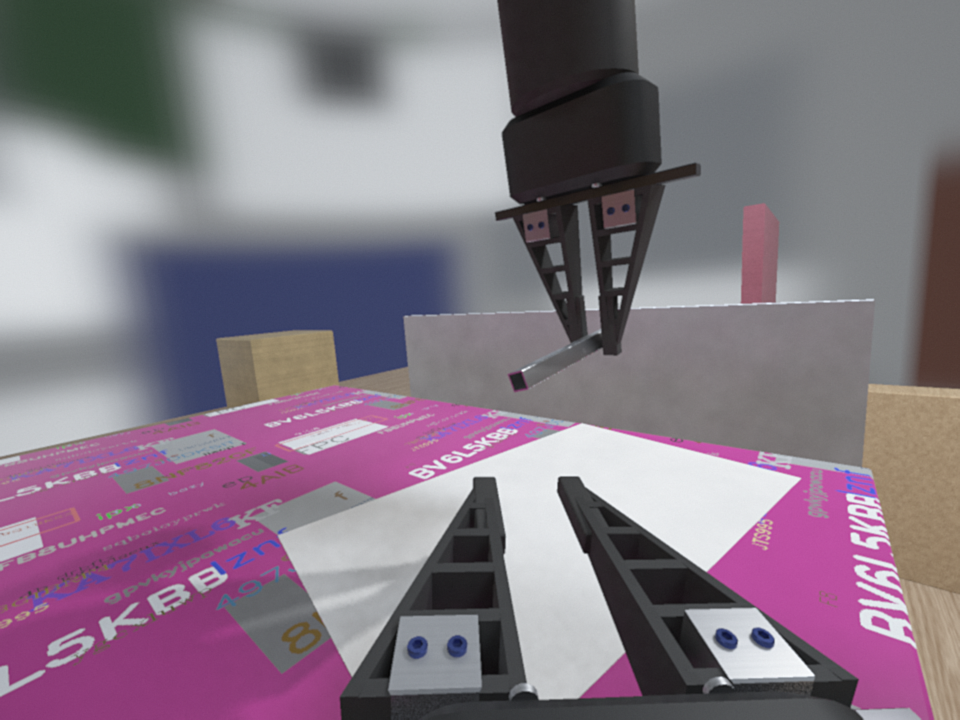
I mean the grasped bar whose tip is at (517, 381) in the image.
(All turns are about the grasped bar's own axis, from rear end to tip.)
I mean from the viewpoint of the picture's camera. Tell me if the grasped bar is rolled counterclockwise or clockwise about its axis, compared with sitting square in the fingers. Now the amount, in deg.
Counterclockwise, 16 deg

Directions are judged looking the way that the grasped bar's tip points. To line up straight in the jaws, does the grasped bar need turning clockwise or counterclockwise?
Counterclockwise

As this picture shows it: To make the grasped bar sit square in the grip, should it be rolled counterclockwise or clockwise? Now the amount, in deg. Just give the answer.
Clockwise, 16 deg

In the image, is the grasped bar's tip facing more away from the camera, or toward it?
Toward
